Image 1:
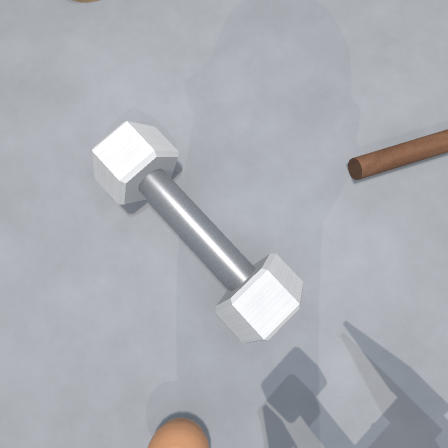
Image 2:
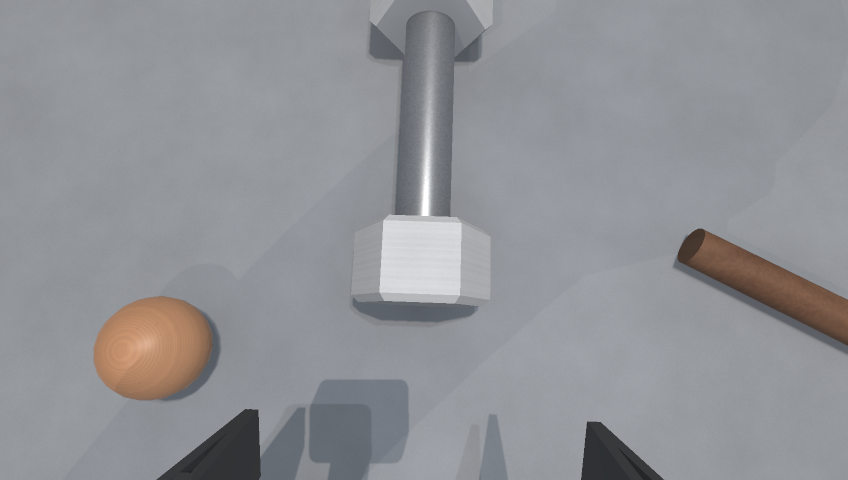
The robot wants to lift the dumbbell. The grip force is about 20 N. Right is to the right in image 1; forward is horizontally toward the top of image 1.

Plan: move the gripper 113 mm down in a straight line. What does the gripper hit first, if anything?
The table
